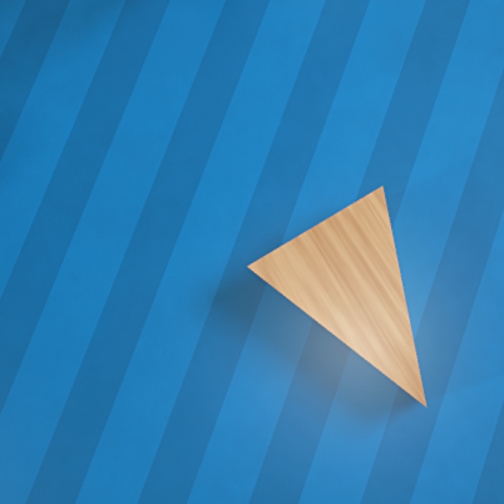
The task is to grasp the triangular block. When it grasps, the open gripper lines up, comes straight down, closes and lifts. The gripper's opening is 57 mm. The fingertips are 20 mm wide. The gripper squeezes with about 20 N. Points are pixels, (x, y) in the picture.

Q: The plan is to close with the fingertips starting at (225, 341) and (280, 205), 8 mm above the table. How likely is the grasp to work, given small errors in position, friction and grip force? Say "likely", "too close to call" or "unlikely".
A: too close to call
